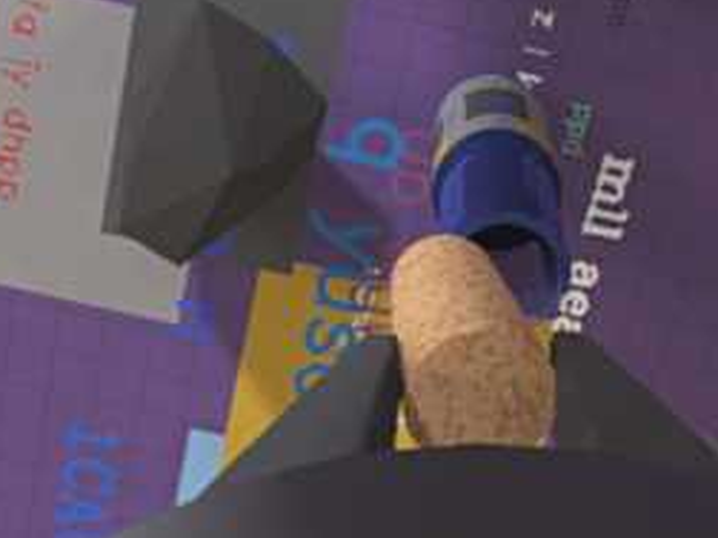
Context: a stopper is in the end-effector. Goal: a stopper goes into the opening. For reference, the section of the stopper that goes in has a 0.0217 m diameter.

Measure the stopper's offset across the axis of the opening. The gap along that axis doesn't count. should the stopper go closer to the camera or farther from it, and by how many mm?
farther from the camera, 10.5 mm

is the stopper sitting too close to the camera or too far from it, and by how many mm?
too close to the camera, 10.5 mm

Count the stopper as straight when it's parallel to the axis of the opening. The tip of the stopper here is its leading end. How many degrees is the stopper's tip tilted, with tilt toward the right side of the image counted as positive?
-8°

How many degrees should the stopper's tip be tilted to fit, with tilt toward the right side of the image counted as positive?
8°

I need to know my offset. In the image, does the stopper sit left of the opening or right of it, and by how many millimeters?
Left of it, 11.9 mm
